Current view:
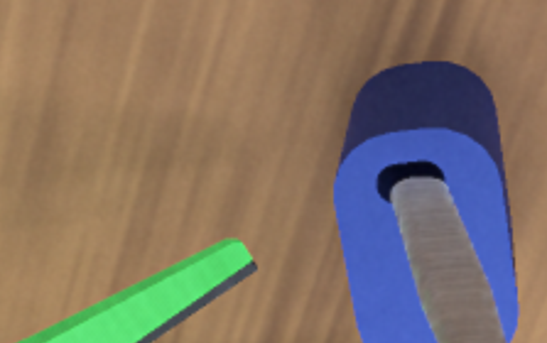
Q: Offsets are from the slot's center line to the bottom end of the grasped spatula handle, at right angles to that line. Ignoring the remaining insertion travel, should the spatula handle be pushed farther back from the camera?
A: Yes.
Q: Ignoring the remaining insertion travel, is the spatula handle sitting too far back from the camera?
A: No.
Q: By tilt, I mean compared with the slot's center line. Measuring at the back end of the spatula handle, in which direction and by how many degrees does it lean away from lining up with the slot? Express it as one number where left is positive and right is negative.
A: -8°
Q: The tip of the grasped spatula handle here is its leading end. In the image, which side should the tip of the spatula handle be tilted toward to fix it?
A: Right
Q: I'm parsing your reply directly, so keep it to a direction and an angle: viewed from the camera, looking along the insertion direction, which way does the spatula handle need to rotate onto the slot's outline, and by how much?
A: counterclockwise 6°
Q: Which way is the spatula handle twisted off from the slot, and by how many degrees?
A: Clockwise, 6°
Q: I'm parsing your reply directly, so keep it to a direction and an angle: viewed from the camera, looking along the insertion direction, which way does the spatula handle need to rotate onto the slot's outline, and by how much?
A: counterclockwise 6°
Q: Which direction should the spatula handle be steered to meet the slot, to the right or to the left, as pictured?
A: It should be steered to the left.
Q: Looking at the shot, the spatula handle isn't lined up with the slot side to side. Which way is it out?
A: Right
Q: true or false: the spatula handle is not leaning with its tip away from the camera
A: false
